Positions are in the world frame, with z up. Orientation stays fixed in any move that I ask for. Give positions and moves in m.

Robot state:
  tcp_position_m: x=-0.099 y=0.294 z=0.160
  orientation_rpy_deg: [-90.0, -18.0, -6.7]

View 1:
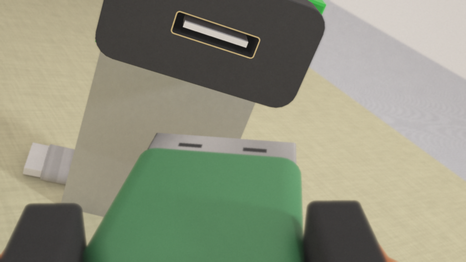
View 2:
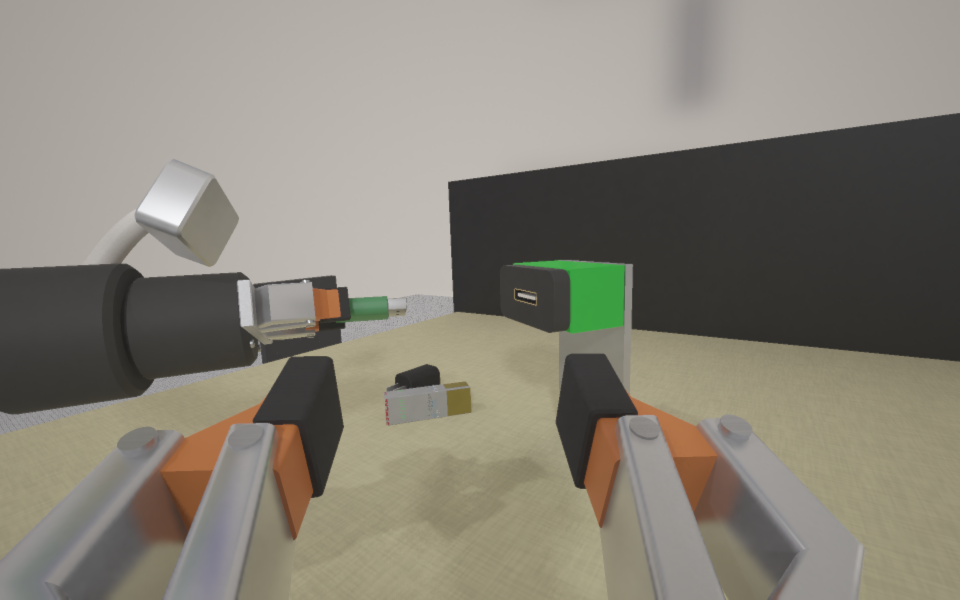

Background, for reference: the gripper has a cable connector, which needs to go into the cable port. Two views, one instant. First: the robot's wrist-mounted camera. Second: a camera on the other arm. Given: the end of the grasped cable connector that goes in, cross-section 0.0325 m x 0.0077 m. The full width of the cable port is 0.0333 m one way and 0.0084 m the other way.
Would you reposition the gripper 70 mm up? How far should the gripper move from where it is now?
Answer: x=0.000 y=0.000 z=0.070
